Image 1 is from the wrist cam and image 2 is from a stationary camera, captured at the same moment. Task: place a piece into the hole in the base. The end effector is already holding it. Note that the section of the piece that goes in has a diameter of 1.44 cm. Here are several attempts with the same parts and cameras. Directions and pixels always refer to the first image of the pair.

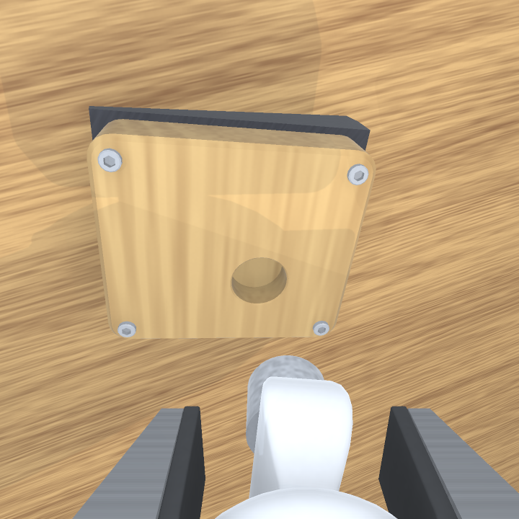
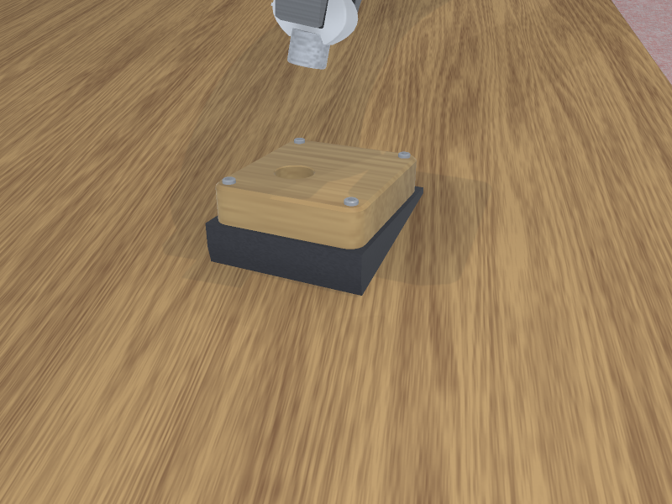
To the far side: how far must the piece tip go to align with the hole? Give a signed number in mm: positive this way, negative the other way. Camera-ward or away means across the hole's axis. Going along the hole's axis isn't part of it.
5.8

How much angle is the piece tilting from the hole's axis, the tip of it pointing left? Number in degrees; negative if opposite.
-5

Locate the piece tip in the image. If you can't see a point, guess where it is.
(286, 385)

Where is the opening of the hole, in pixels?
(259, 282)

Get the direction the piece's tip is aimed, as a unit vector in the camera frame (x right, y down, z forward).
[0.00, -0.40, 0.92]

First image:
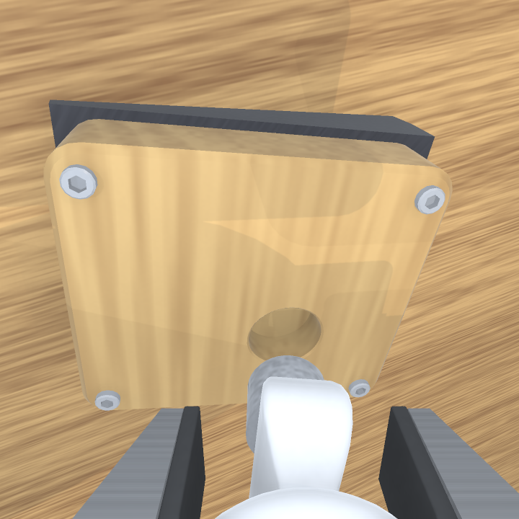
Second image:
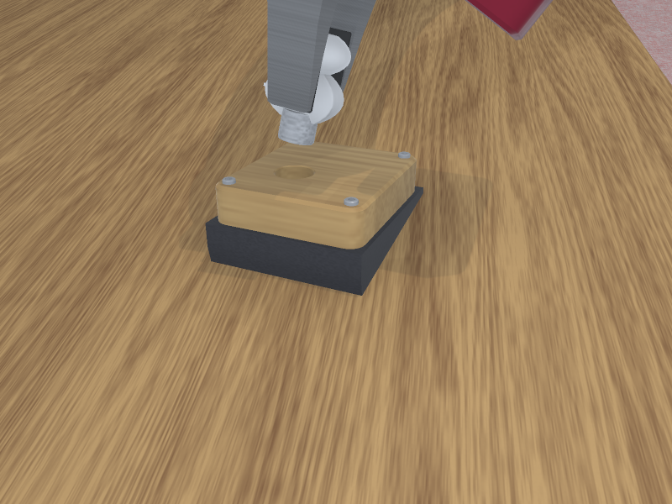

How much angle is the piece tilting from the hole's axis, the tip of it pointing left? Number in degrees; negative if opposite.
-6

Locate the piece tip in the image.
(286, 385)

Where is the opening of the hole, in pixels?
(285, 337)

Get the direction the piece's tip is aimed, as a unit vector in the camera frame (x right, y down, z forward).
[0.00, -0.40, 0.92]

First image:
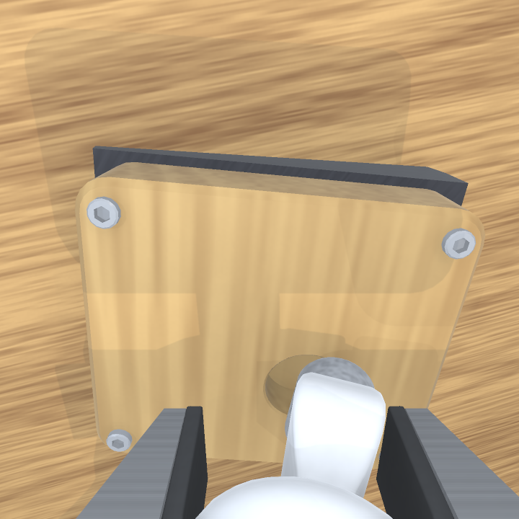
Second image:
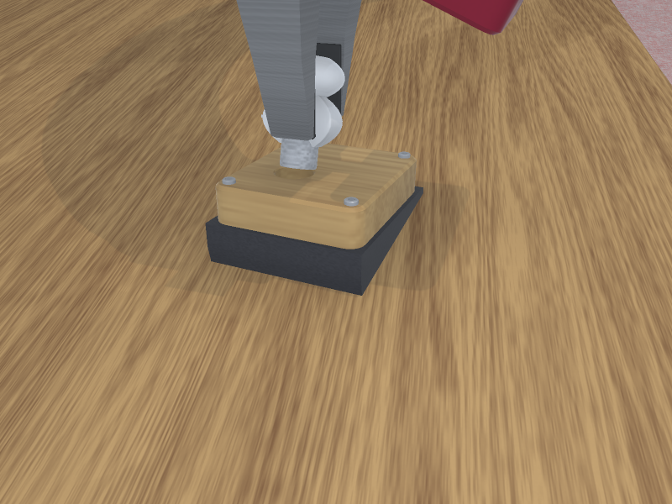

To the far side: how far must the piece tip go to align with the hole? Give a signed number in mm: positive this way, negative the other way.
2.5

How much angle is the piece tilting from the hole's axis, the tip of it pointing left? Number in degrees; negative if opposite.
-15

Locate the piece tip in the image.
(335, 388)

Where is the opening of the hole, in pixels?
(304, 388)

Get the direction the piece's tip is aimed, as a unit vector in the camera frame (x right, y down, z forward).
[0.26, -0.37, 0.89]

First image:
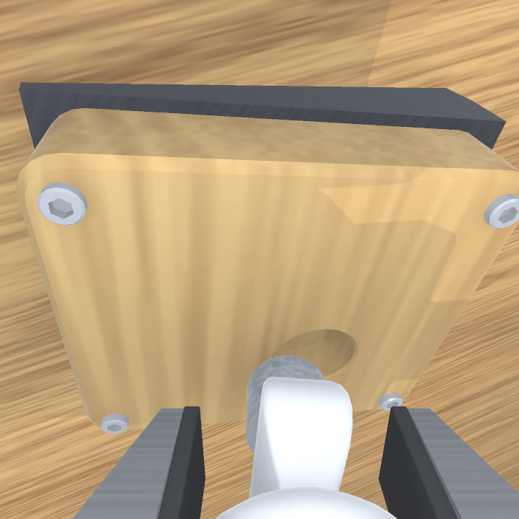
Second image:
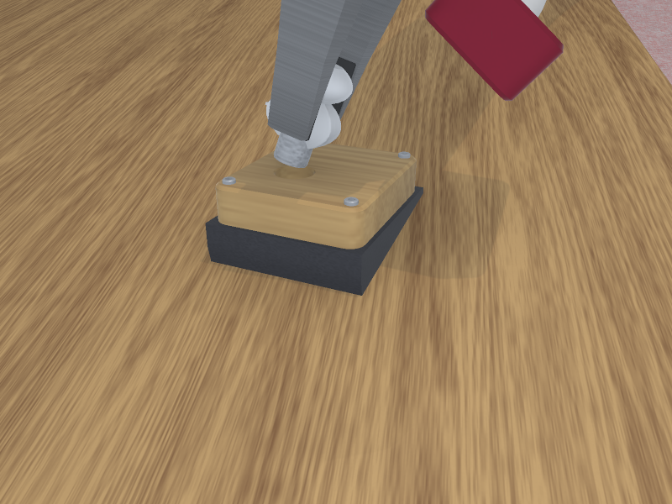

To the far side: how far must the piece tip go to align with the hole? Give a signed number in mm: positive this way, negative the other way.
-2.7

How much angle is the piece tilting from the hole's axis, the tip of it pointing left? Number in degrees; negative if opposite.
-4

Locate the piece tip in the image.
(286, 385)

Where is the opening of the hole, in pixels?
(314, 358)

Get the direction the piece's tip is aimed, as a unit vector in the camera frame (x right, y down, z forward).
[0.00, -0.40, 0.92]

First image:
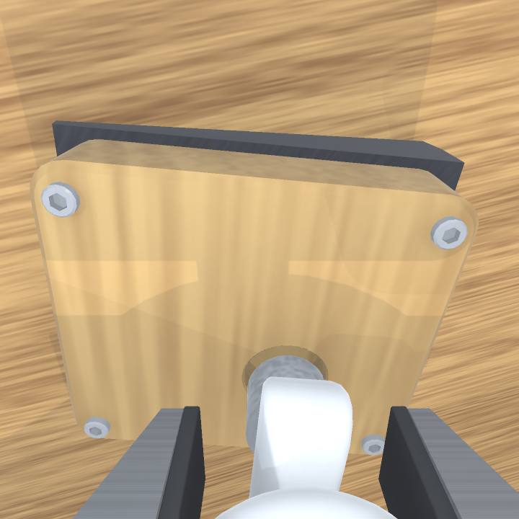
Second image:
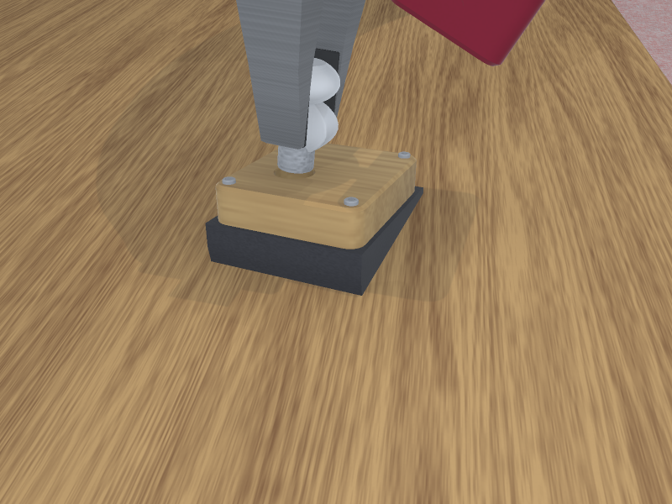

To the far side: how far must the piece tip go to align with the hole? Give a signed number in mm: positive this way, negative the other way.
0.5

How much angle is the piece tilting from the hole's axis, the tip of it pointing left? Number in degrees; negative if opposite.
1

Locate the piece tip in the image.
(286, 385)

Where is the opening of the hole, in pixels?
(285, 378)

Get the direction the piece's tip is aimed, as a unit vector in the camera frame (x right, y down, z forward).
[0.00, -0.40, 0.92]
